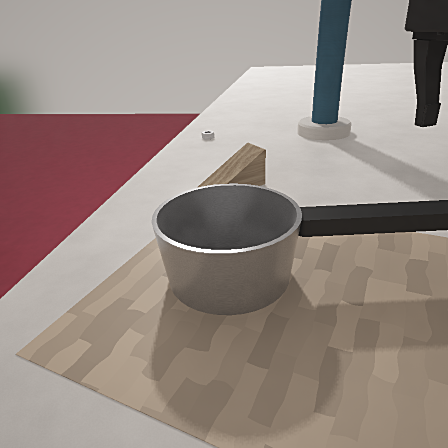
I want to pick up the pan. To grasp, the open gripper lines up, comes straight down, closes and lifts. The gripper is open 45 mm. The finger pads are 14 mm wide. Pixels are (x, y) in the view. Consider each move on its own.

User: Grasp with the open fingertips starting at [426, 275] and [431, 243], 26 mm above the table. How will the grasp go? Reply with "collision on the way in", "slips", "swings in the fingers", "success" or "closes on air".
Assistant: collision on the way in

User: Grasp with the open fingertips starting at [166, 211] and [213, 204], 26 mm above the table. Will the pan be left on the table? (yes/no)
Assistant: yes
